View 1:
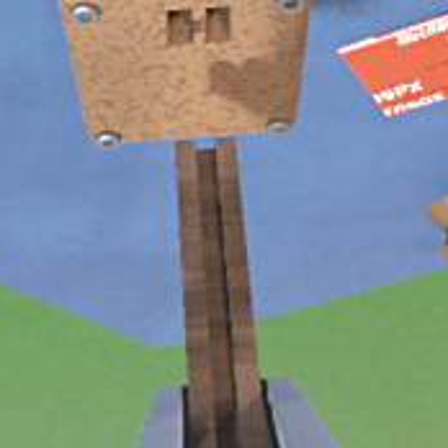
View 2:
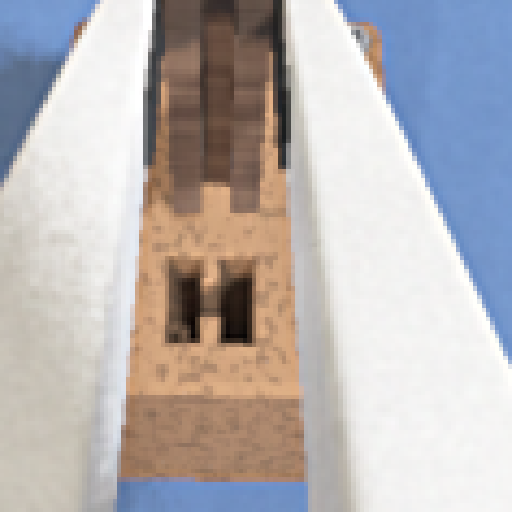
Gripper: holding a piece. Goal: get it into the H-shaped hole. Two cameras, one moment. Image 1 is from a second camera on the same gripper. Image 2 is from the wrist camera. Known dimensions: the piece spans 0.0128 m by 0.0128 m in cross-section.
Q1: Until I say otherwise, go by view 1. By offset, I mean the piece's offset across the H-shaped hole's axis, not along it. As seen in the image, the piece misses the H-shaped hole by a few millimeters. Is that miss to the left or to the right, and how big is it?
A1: To the left, 1 mm

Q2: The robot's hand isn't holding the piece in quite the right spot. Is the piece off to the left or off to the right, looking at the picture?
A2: It's off to the left.

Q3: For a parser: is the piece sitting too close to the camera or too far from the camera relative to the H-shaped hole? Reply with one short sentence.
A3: It is too far from the camera.

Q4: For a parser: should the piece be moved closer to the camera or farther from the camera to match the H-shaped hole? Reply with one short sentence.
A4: It should be moved closer to the camera.
